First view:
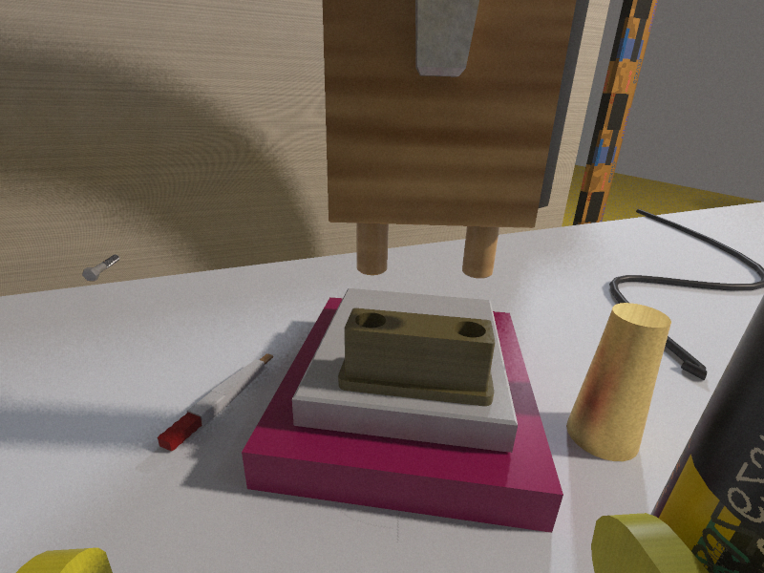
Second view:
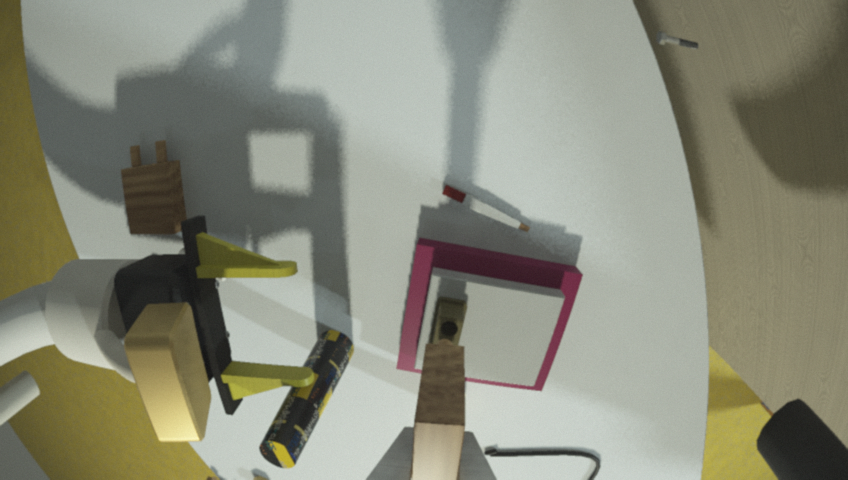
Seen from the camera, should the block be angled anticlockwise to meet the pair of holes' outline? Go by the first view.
No
